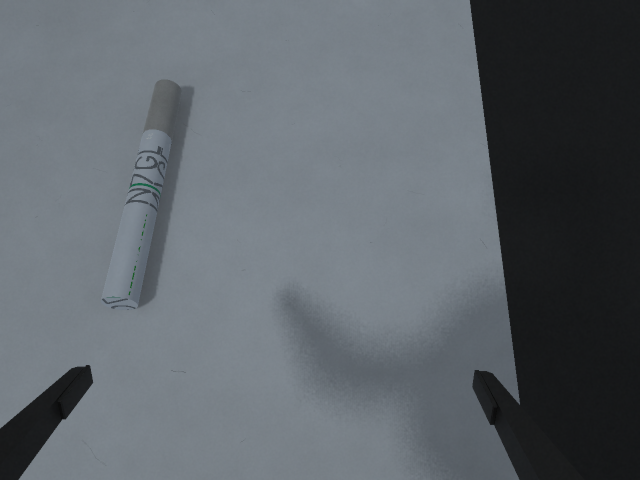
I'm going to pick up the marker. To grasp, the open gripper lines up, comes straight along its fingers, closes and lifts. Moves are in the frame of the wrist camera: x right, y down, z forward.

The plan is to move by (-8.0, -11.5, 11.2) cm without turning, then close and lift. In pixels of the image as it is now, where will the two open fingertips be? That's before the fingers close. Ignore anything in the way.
(41, 81) and (238, 82)

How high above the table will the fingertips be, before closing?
4.6 cm

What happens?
The fingers miss it, and close on air.

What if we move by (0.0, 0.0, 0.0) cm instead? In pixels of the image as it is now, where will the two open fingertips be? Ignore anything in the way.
(92, 373) and (473, 378)

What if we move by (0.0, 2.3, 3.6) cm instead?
(144, 411) and (438, 414)

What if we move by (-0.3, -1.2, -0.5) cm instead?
(71, 330) and (468, 335)

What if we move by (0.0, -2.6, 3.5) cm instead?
(143, 264) and (438, 267)

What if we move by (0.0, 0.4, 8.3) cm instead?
(185, 328) and (410, 330)

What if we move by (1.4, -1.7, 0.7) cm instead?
(155, 303) and (514, 307)
